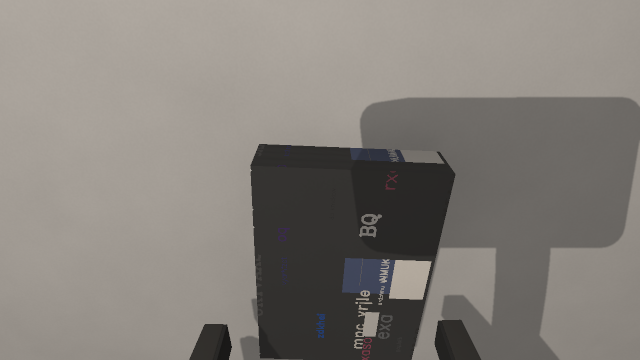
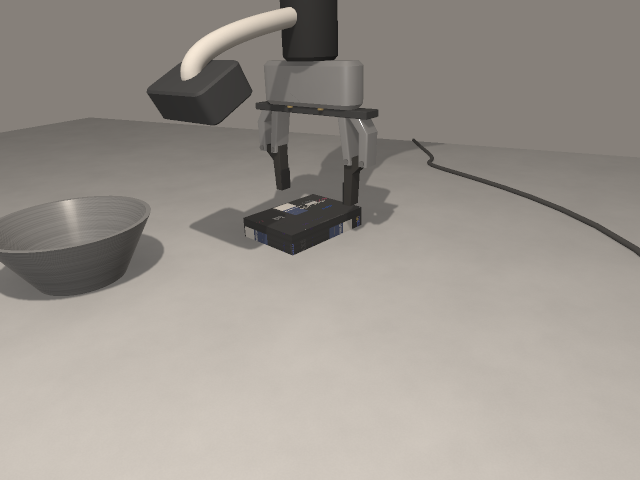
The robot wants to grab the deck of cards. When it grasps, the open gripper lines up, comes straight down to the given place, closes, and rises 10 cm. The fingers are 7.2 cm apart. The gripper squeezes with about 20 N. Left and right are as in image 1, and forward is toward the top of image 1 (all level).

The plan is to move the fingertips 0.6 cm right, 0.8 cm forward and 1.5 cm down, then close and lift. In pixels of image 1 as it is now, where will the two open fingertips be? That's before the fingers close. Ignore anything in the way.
(252, 287) and (445, 283)

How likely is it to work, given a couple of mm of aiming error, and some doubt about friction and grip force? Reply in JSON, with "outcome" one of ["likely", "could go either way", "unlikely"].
{"outcome": "could go either way"}
